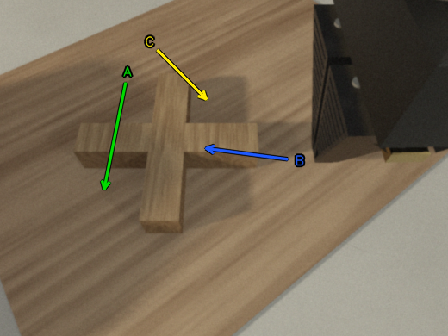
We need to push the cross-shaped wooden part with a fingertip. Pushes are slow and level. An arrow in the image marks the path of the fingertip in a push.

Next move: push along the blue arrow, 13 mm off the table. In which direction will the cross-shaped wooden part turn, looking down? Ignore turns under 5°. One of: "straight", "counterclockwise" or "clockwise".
straight
